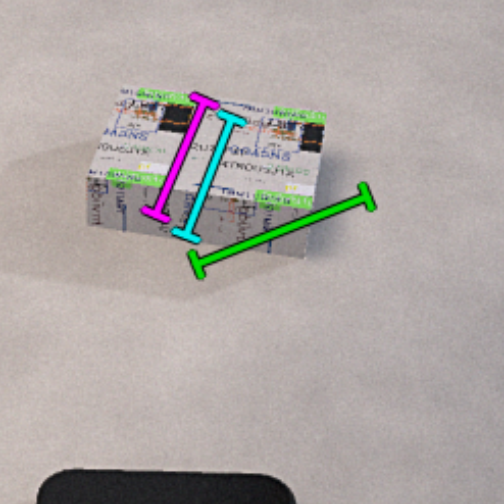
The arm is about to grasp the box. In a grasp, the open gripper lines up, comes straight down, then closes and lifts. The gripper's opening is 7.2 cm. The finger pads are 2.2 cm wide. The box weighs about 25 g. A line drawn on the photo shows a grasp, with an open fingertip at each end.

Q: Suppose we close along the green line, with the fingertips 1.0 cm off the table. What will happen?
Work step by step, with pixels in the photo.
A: Open fingertips: (196, 264) and (366, 196)
Way in: clear.
The fingers overlap it by 1.2 cm from their tips.
They meet a corner or a slope.
That's too steep for friction to hold.
Answer: It slips out as the fingers close.
